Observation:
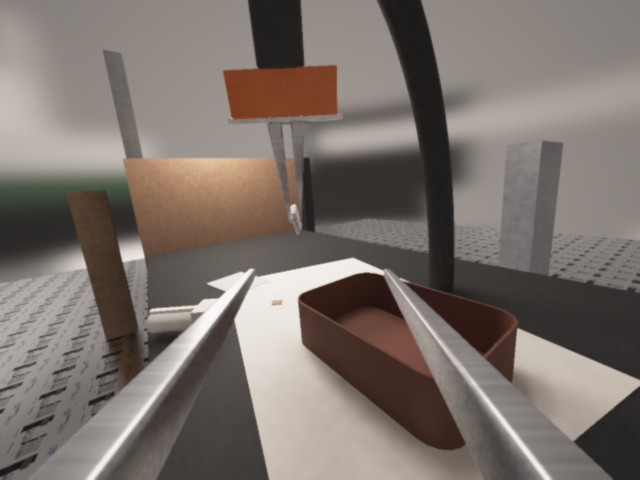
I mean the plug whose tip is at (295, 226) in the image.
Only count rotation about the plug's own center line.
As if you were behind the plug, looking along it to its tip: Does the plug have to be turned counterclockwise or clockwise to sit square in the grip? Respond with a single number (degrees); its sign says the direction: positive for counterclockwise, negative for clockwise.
14
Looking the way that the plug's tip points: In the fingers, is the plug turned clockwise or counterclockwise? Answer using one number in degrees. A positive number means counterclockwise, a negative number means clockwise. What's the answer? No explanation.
-14
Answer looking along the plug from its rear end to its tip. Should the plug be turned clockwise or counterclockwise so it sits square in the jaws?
Counterclockwise
